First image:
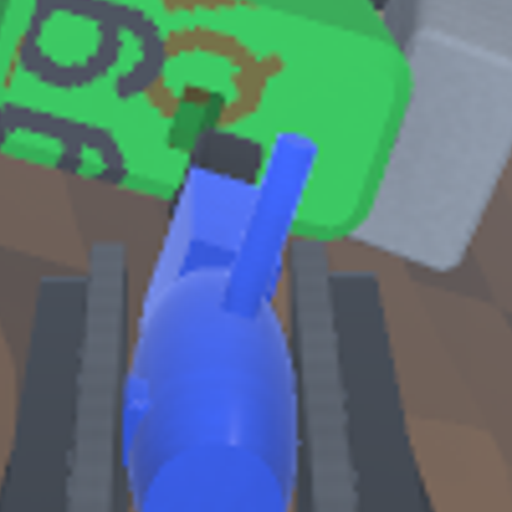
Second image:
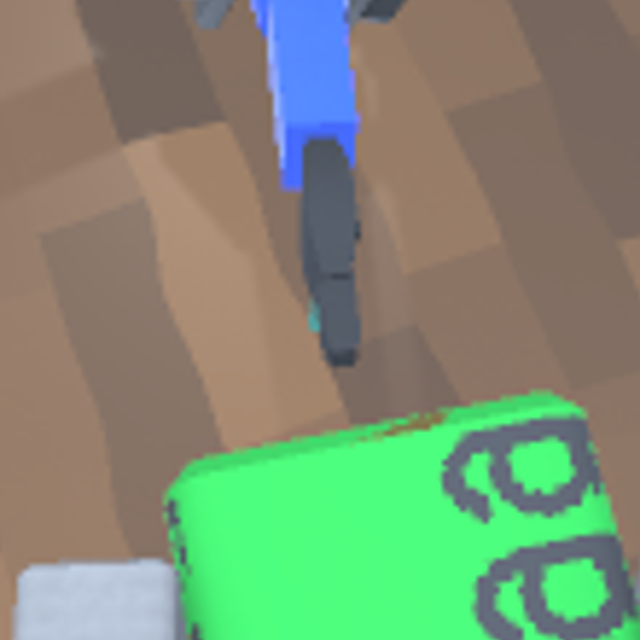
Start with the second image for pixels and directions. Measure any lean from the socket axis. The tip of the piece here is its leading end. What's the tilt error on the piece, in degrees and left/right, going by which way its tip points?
6° left
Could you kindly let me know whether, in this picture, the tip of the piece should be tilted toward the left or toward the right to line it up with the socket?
The tip should be tilted toward the right.
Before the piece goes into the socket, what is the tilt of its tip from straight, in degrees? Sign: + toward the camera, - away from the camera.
+3°
